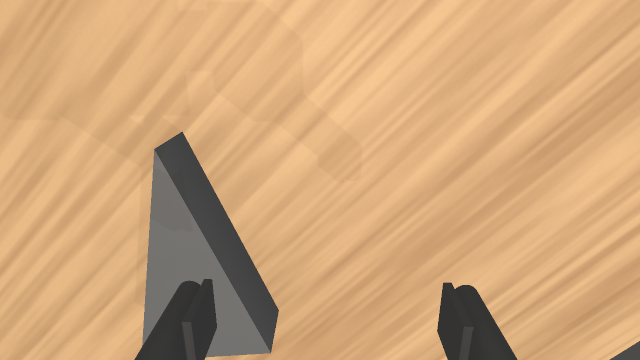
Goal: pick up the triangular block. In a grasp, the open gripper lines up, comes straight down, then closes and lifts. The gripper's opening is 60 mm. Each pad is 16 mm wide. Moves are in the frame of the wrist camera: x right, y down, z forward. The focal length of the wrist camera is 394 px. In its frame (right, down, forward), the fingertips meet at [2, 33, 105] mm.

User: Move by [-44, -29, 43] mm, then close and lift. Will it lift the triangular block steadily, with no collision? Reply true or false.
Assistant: true

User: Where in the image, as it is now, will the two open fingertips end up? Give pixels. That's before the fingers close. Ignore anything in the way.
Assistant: [129, 191] and [287, 193]

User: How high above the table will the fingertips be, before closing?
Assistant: 9 mm

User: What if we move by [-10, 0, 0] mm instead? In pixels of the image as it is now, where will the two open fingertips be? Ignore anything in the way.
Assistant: [179, 303] and [403, 306]

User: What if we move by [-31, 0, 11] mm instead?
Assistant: [122, 291] and [324, 294]

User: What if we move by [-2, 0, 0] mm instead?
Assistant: [208, 303] and [432, 306]
